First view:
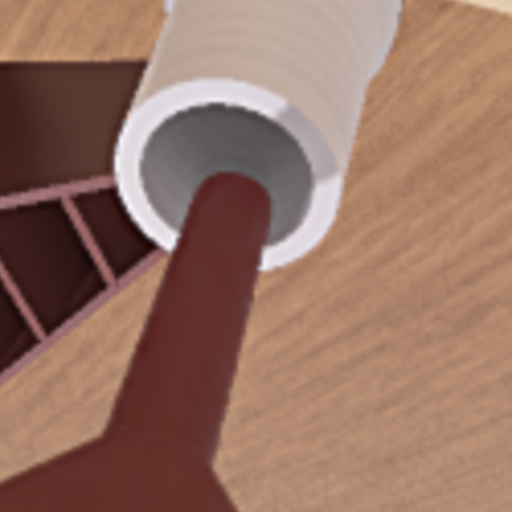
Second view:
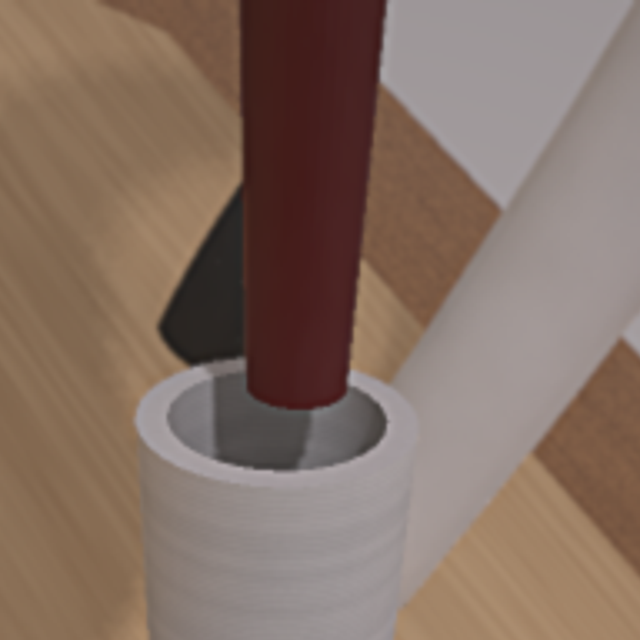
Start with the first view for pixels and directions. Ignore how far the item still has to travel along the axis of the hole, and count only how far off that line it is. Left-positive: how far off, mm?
-1.4 mm

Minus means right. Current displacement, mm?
-1.4 mm

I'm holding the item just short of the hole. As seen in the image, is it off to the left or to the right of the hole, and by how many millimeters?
To the right, 1.4 mm

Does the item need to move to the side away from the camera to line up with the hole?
No

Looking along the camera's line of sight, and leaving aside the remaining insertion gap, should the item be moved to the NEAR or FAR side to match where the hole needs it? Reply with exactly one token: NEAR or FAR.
NEAR

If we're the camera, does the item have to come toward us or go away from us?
toward us
